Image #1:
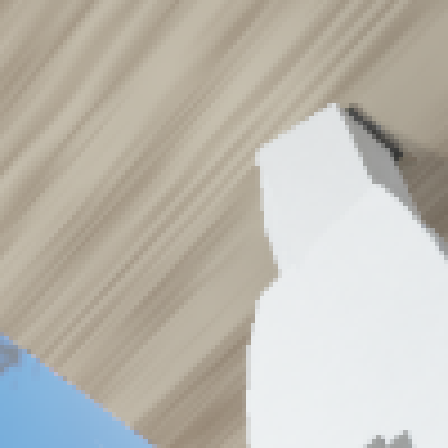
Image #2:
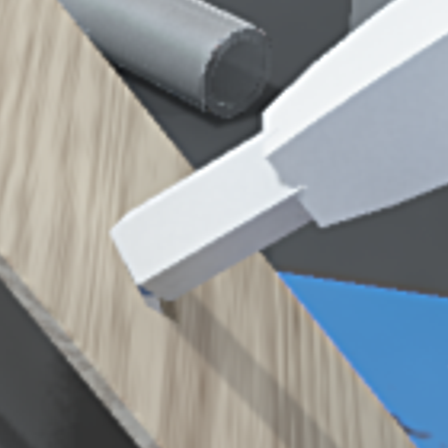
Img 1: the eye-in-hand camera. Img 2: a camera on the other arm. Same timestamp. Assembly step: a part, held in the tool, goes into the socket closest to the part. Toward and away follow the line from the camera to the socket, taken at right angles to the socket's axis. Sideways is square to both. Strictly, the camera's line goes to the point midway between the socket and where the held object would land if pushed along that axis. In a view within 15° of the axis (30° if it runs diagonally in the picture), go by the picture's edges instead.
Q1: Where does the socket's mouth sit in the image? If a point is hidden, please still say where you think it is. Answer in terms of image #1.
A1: x=334, y=183
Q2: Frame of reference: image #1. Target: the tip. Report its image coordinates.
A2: x=316, y=169
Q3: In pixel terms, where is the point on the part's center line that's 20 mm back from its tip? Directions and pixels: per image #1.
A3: x=360, y=278
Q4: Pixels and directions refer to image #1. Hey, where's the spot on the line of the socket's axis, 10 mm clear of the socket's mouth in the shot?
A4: x=355, y=236
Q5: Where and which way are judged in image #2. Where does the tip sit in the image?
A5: x=138, y=259
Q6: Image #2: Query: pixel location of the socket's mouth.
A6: x=149, y=275
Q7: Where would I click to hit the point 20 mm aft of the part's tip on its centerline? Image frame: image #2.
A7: x=291, y=169
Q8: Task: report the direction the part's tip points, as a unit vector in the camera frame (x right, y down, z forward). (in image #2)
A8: [-0.74, 0.54, 0.40]
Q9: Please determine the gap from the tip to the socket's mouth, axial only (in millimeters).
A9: 0.2
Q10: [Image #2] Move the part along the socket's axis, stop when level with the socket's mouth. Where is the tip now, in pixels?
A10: x=137, y=260
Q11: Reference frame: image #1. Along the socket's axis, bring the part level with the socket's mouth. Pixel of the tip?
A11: x=315, y=168
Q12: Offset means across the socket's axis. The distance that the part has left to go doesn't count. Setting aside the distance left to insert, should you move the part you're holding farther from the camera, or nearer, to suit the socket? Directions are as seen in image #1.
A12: Farther
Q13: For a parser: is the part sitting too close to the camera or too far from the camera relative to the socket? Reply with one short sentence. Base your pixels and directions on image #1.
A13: It is too close to the camera.
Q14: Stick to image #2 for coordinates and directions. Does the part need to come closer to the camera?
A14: No.
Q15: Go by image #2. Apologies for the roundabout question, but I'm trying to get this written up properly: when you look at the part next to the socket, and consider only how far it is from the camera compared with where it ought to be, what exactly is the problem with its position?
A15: It's too close to the camera
